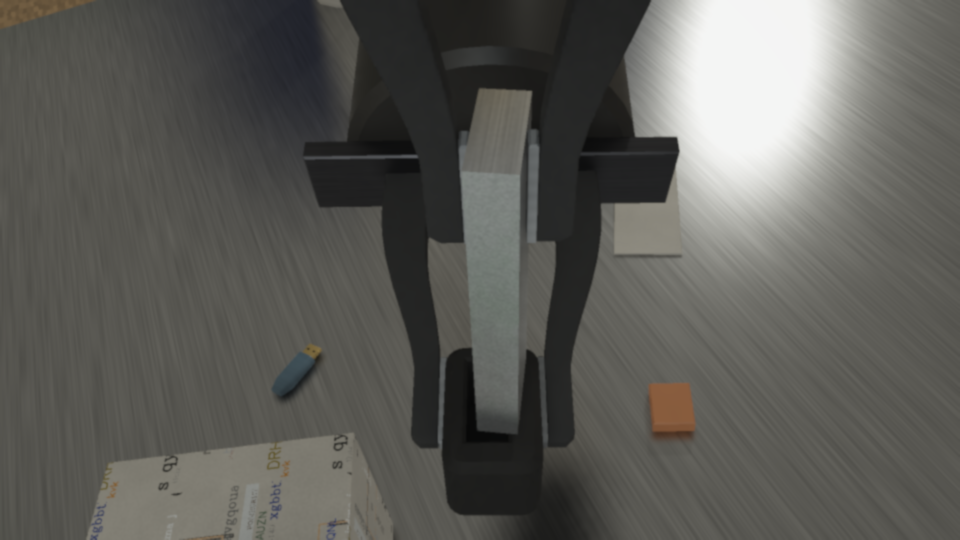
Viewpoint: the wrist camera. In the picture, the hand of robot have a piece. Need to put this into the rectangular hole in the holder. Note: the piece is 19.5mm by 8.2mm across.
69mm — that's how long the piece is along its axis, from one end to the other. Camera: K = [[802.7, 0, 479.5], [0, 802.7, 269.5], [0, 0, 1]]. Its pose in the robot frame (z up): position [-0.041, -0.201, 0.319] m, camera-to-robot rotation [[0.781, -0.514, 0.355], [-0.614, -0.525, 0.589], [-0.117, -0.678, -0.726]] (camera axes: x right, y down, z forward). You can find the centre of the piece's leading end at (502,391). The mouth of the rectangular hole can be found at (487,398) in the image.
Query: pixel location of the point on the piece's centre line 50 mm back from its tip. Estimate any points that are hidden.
(499,222)

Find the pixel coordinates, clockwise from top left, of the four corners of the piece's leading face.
(488,352), (526,356), (517,434), (477,430)

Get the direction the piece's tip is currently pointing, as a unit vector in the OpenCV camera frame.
[0.03, 0.67, 0.74]

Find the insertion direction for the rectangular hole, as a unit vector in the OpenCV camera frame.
[0.02, 0.67, 0.74]

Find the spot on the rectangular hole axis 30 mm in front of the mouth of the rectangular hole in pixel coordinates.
(484,308)

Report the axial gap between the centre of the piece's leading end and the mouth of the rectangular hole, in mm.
1.8 mm

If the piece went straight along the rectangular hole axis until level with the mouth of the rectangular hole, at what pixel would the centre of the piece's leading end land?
(502,396)

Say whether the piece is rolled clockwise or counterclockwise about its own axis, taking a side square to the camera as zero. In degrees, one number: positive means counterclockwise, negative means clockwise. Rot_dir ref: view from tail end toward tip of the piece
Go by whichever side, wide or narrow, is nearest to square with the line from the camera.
-7

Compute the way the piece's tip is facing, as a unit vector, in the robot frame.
[-0.06, 0.07, -1.00]

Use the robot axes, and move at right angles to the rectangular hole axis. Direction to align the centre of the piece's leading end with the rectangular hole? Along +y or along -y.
+y

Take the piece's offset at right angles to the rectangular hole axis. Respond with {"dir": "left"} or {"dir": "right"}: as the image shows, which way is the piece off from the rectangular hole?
{"dir": "right"}

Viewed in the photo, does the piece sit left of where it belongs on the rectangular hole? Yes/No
No

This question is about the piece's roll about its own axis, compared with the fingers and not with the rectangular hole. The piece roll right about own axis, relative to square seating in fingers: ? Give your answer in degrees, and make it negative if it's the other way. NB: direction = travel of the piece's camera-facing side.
-7

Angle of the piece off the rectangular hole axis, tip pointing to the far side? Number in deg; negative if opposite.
0

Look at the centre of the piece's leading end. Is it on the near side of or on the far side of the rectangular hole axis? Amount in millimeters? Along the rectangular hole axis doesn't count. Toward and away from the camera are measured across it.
Far side, 0.3 mm

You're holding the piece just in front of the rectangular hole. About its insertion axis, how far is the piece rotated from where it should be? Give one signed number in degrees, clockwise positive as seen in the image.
+7°

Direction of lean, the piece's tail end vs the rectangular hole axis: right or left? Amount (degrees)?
0°

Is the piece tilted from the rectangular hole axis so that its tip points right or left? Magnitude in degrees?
0°

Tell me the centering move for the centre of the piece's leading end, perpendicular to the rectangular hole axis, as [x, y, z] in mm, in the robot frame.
[-2.7, 1.8, 0.3]

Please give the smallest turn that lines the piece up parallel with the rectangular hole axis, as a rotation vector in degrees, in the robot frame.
[0, 0, 0]

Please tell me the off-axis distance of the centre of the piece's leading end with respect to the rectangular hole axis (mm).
3.3 mm
